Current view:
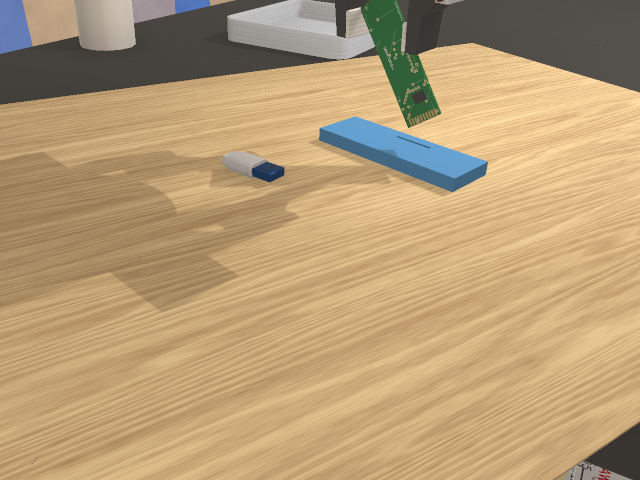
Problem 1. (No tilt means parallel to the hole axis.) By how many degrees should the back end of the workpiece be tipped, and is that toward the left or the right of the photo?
29.0°, toward the right.
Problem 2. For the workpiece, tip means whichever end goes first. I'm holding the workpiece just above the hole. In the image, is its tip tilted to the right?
Yes
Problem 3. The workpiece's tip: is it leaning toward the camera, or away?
toward
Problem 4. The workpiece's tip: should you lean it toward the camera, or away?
away
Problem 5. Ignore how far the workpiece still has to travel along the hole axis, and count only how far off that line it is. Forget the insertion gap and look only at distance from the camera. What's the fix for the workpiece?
Move it away from the camera.
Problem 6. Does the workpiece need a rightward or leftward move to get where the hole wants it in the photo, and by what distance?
Leftward, 4.7 mm
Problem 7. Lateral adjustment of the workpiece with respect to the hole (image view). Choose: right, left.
Left
